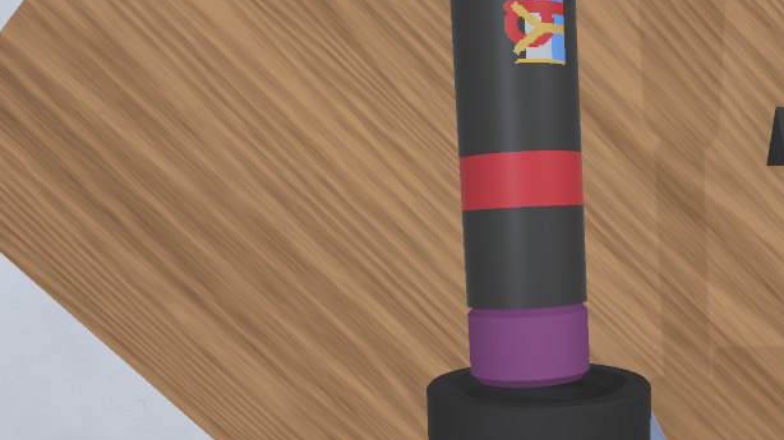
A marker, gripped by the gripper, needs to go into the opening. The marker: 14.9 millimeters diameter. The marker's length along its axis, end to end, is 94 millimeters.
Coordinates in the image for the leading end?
(530, 377)
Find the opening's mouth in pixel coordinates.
(538, 381)
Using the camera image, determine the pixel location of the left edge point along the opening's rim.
(462, 382)
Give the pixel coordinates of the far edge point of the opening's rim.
(537, 366)
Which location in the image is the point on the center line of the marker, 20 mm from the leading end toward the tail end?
(522, 216)
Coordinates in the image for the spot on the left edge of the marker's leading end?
(479, 379)
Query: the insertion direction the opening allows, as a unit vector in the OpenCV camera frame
[0.02, 0.99, 0.16]
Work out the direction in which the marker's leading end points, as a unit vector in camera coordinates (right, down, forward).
[0.05, 0.99, 0.13]
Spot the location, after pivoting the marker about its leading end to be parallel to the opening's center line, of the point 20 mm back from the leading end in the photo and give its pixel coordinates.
(528, 216)
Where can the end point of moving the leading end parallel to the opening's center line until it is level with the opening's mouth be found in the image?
(530, 389)
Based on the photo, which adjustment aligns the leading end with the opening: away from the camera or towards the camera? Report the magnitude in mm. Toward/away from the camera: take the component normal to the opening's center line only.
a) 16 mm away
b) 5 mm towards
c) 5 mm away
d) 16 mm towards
c
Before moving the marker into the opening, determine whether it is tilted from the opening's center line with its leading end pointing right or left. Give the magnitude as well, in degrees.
1.9 deg right
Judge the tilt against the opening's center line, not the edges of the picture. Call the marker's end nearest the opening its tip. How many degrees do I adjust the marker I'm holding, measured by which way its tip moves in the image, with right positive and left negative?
-1.9°
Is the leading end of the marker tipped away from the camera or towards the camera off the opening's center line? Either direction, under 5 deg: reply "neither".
neither
